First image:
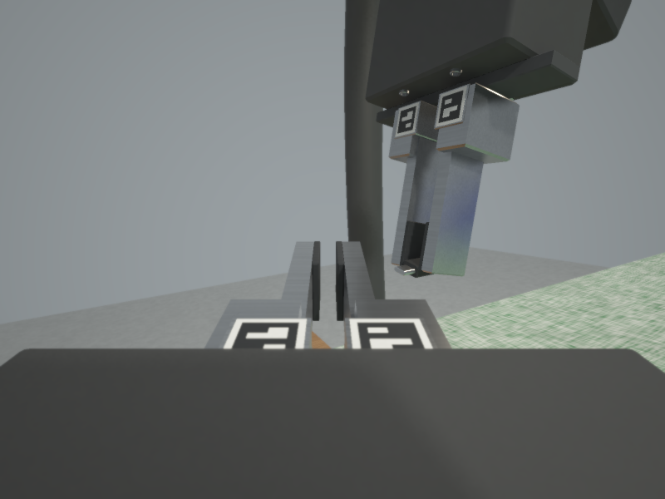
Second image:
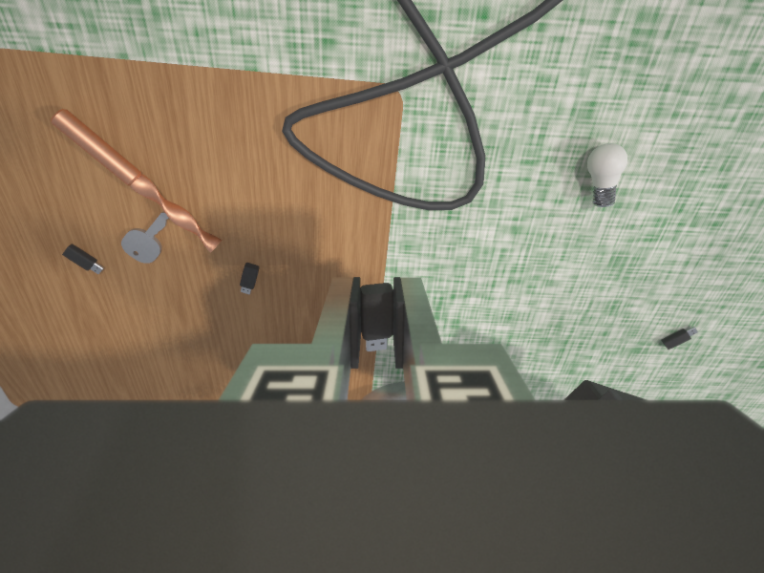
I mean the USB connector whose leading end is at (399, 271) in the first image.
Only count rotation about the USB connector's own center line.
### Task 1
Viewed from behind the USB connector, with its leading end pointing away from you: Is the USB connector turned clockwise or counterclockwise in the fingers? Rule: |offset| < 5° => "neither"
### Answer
Counterclockwise
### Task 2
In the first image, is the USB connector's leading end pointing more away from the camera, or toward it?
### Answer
Toward
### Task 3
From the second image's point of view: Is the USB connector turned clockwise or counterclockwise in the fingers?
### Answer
Counterclockwise
